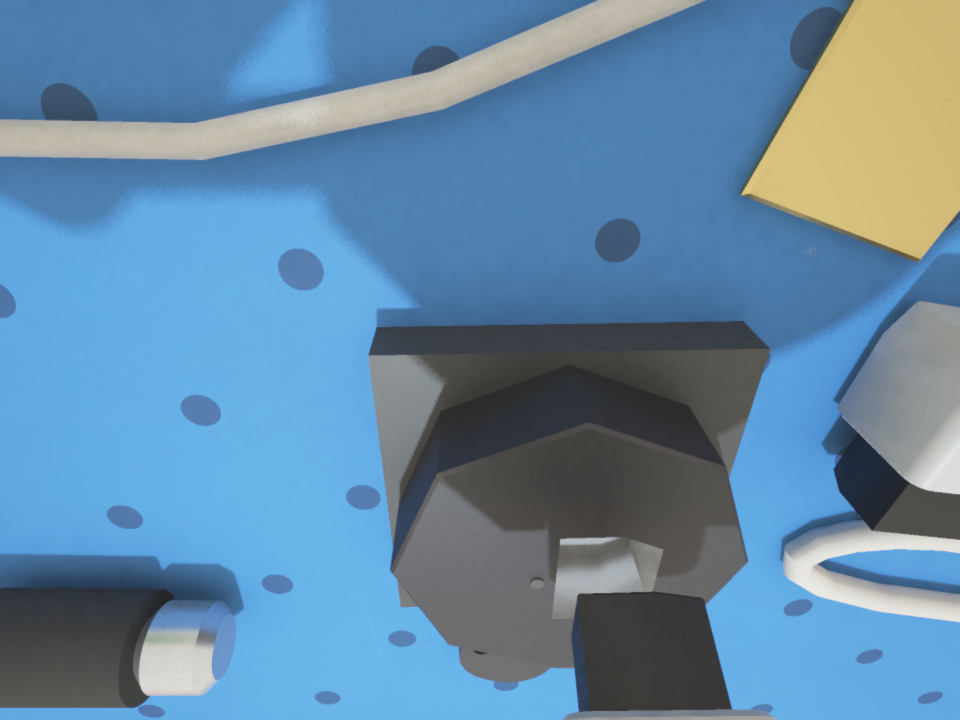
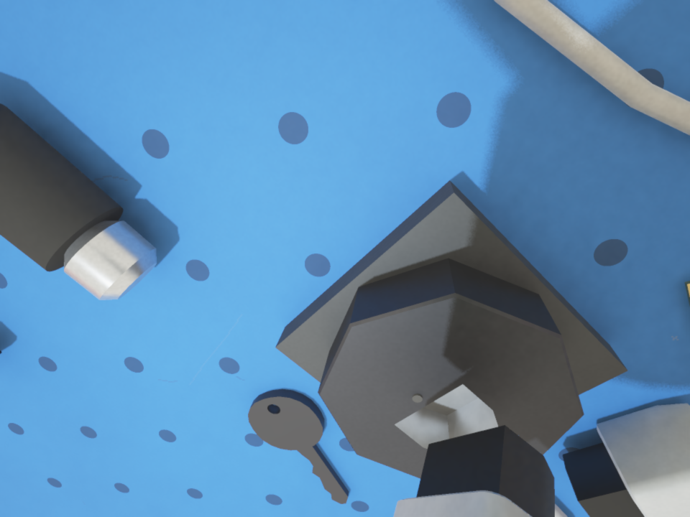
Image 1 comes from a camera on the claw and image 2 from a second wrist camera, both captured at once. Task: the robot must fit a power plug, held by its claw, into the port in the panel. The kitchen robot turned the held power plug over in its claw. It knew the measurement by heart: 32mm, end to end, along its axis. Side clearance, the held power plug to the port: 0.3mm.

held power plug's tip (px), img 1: (632, 614)
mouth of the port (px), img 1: (605, 580)
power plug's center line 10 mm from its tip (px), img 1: (649, 712)
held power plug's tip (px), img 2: (493, 457)
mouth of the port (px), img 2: (451, 425)
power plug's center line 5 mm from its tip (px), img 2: (490, 487)
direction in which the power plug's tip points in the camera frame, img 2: [0.37, -0.60, 0.71]
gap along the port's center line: 10.8 mm
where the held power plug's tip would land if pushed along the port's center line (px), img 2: (483, 407)
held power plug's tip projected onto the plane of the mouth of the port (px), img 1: (611, 542)
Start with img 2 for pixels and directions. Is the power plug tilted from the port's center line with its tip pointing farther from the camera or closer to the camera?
closer
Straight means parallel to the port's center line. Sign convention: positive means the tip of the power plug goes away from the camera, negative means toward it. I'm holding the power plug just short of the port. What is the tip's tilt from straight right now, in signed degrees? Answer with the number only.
-9
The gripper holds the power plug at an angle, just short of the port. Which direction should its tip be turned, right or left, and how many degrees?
Left, 16 degrees
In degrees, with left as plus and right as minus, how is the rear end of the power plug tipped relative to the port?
+16°
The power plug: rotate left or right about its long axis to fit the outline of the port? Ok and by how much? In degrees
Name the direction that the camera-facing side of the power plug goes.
right, 5 degrees
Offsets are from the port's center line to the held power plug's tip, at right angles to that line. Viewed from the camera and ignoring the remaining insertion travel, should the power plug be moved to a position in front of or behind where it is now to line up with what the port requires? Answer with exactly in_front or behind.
behind
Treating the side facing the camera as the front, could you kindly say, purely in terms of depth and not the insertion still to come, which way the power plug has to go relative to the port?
Toward the back
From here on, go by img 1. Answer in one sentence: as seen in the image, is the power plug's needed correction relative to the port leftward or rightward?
Its needed correction is leftward.
